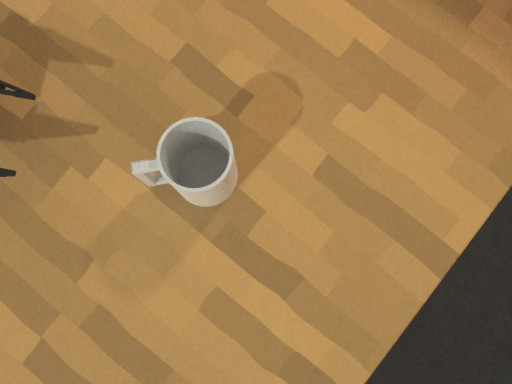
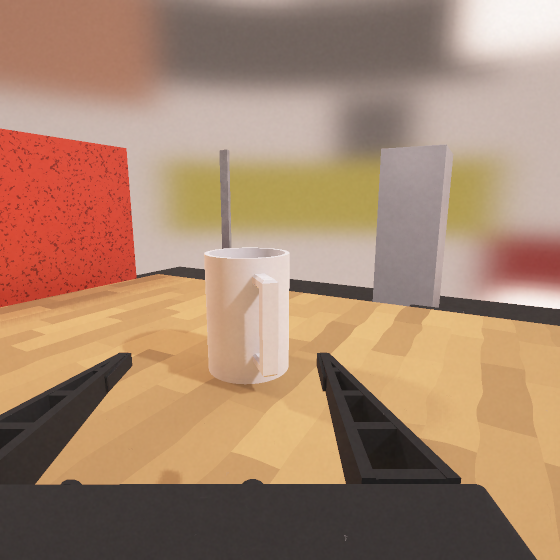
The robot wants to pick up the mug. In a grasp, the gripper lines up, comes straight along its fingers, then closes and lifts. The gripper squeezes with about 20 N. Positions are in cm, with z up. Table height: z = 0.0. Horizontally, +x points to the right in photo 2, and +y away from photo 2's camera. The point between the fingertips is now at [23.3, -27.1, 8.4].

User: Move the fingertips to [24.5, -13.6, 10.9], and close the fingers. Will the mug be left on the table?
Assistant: Yes

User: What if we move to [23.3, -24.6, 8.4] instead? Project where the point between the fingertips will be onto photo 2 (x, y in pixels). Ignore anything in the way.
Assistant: [232, 337]

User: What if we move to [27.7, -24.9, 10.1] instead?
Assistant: [327, 303]
